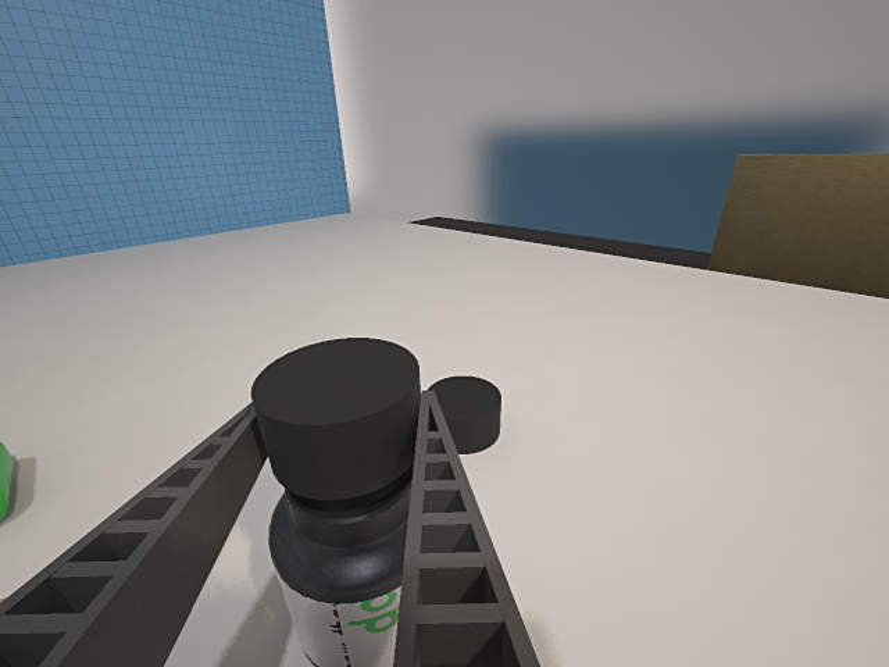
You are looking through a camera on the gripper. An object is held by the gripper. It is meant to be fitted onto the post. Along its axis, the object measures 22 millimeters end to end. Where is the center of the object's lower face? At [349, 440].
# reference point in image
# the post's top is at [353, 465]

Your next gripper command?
It's lined up and straight, so push it straight on.
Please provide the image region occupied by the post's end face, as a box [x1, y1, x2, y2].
[287, 424, 416, 519]
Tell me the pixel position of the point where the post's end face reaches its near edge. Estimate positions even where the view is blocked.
[362, 515]
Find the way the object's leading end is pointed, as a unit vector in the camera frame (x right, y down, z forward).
[0.02, 0.90, 0.44]
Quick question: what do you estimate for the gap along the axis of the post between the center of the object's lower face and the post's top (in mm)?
9.2
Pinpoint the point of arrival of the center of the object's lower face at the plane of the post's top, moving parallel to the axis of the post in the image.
[353, 465]
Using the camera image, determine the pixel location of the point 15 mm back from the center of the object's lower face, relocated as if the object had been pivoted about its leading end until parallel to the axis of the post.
[342, 396]
